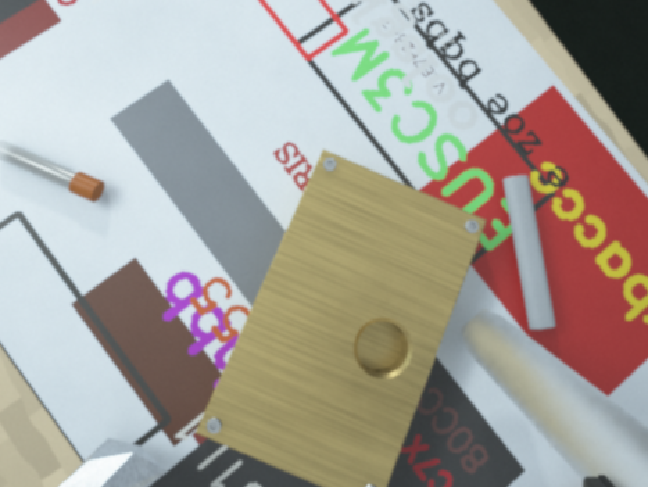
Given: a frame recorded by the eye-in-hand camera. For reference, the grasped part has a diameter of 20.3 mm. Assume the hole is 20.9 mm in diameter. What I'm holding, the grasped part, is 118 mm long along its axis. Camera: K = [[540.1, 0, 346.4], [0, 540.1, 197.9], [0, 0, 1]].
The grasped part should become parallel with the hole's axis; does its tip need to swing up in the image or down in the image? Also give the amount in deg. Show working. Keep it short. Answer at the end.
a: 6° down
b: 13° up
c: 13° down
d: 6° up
Tip at x=487, y=336
50 mm back along its center line: x=543, y=388
If it were straight, that would be at x=542, y=351
The difference has a component of 38.2 px down in the image
At about 3.31 px/mm, that's 38.2 / 3.31 = 11.5 mm
Its rear end leans asin(11.5 / 50) = 13° that way, so its tip points up in the image
Final answer: c
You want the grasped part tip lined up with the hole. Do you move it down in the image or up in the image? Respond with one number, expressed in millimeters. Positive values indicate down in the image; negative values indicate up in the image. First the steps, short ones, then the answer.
Tip at x=487, y=336, hole at x=383, y=347
Gap along the axis ≈ 3.5 mm
Pushed straight in, it lands at x=484, y=336
Its miss has a component of 10.9 px up in the image
Scale that way ≈ 2.53 px/mm
Offset = 10.9 / 2.53 = 4.3 mm
Final answer: 4.3
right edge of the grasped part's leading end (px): x=511, y=336
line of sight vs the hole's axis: 11°
